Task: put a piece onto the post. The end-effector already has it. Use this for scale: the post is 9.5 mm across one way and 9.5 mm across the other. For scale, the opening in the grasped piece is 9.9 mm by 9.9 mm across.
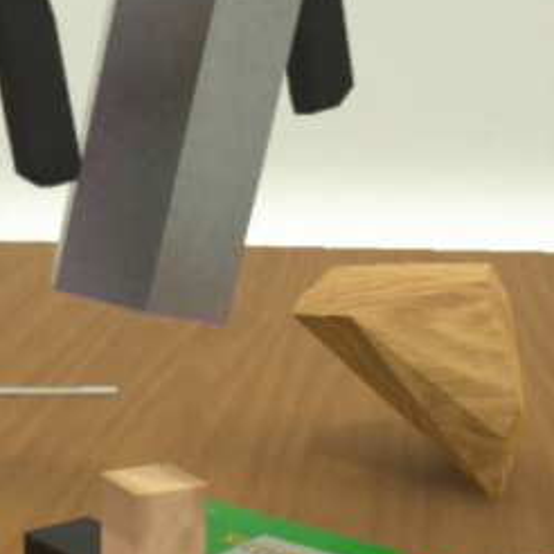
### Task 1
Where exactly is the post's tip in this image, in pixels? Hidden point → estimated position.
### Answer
[152, 478]

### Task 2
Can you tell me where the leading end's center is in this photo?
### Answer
[134, 301]

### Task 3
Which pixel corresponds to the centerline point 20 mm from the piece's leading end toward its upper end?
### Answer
[172, 131]

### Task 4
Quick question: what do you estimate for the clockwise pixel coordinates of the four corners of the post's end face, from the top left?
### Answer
[98, 472], [167, 462], [208, 484], [136, 495]

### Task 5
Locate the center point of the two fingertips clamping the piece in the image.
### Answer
[192, 145]

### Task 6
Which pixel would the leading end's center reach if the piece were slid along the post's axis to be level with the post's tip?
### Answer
[134, 481]

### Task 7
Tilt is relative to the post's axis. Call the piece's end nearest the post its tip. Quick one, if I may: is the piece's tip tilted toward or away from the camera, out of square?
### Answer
Toward

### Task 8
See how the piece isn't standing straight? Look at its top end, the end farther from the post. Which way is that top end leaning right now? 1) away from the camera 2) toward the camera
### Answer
1

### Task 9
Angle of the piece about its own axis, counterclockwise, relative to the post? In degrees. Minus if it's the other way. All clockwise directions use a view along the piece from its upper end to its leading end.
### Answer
-23

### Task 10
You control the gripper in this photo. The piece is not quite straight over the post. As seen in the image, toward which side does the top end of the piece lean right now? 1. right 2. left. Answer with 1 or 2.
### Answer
1

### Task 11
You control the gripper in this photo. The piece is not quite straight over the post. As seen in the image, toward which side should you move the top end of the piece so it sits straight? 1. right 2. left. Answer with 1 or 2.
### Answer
2

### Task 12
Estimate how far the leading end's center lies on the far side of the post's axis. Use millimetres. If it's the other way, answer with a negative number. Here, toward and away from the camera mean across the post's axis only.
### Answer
-1.1

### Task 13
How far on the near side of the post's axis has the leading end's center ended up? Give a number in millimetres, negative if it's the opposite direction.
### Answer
1.1

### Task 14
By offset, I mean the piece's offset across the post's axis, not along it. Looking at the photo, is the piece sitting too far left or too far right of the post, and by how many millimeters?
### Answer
Too far left, 2.1 mm

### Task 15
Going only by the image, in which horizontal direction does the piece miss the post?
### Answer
Leftward
